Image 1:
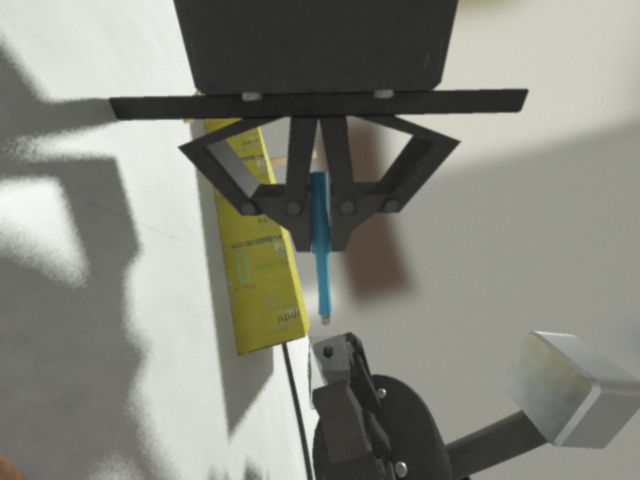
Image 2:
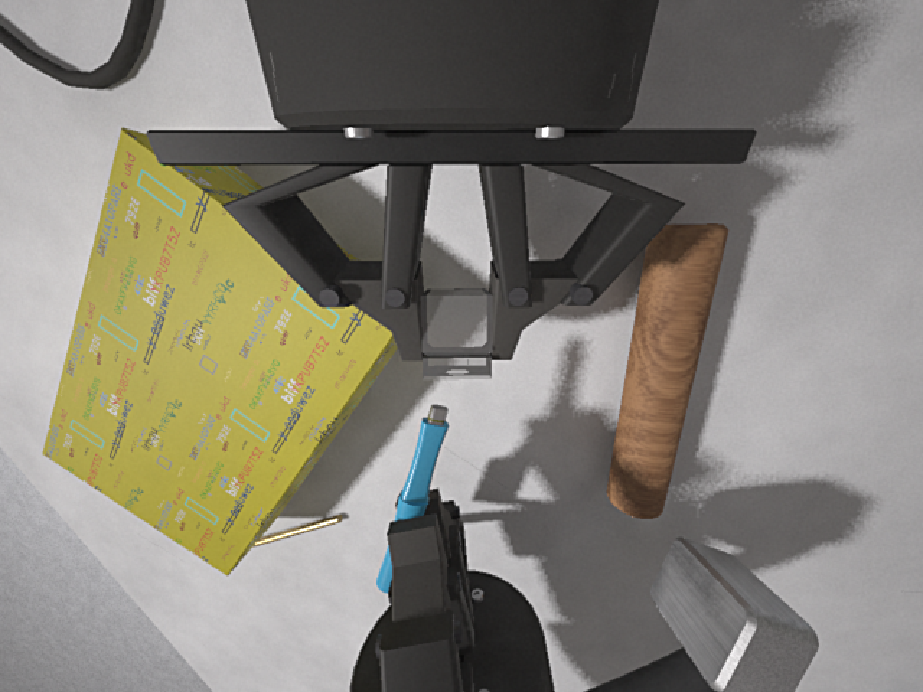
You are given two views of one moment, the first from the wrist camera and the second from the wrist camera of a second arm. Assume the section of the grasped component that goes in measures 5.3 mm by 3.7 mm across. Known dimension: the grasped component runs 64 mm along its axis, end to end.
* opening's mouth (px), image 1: [327, 351]
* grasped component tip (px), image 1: [326, 322]
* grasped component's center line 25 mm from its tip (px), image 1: [322, 266]
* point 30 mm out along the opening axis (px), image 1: [326, 292]
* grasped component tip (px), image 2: [439, 407]
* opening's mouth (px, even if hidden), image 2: [457, 371]
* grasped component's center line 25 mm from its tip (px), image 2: [419, 480]
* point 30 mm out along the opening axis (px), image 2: [458, 466]
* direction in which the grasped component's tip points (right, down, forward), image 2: [0.27, -0.95, -0.18]
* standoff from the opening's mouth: 10.9 mm
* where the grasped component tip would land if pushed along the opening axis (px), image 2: [439, 371]
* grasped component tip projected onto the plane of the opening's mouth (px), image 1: [326, 342]
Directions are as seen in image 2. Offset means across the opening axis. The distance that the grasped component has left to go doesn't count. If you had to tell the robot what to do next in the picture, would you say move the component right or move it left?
I'd say move it right.
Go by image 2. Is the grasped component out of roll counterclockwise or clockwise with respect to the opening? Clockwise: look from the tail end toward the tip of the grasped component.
clockwise
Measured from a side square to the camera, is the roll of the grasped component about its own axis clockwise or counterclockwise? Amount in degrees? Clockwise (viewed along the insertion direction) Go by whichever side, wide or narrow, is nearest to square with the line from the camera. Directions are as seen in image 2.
Can't tell exactly from this view: probably between 33 deg clockwise and 5 deg counterclockwise. I'd look again from closer, or from another side.
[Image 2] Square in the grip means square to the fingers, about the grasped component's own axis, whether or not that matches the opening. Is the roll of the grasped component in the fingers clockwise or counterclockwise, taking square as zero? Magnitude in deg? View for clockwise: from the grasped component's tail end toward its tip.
13 deg clockwise
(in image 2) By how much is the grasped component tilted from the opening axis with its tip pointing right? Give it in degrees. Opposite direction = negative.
16
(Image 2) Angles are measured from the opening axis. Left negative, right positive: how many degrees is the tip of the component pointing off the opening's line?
16°
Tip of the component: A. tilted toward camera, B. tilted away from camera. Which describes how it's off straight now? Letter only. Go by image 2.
A
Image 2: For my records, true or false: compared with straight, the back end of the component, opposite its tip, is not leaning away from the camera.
False
